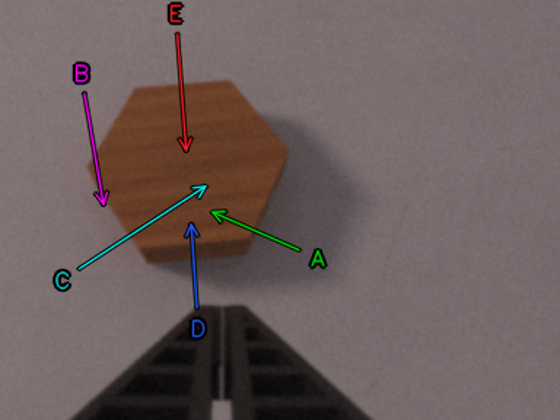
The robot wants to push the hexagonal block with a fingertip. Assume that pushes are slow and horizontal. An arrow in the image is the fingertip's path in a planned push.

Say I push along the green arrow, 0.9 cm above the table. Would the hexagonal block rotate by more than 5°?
Yes.
